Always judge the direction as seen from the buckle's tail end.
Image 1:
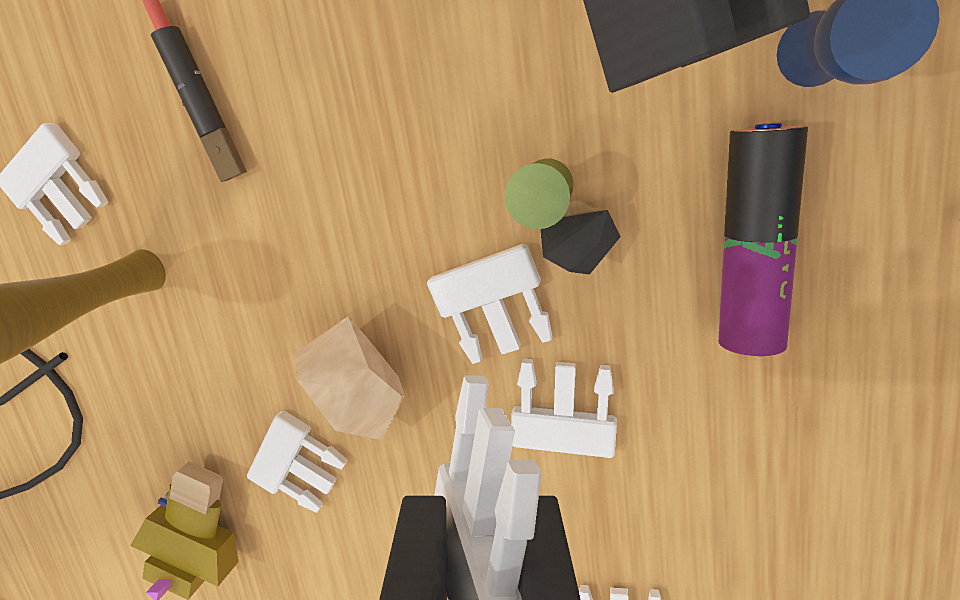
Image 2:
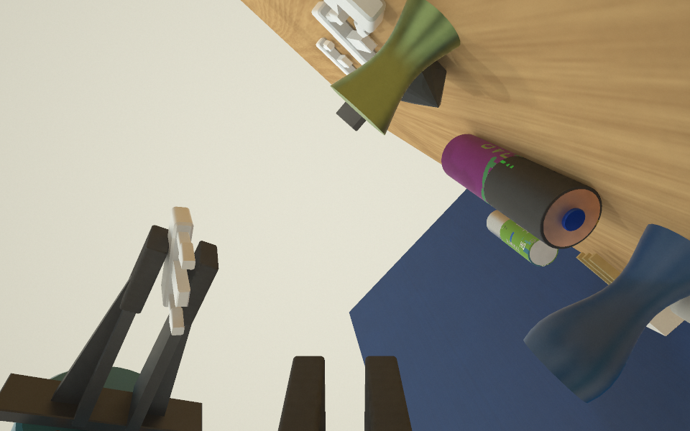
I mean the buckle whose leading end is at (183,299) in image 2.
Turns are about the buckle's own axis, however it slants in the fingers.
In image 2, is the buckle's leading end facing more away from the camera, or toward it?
Toward

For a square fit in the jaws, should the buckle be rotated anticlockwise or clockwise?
Anticlockwise
